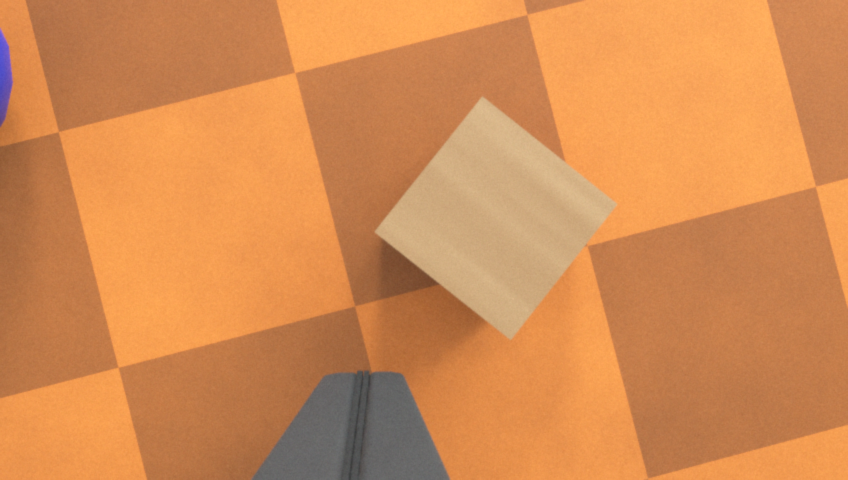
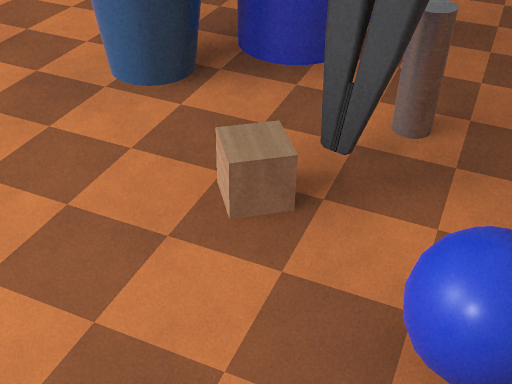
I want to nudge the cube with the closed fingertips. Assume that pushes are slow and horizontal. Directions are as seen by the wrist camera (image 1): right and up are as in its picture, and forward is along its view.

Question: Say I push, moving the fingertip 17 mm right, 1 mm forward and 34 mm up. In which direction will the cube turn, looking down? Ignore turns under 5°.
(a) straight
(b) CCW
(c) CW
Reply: c

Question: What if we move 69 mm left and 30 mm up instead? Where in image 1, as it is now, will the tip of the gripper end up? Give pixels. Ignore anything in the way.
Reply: [22, 231]
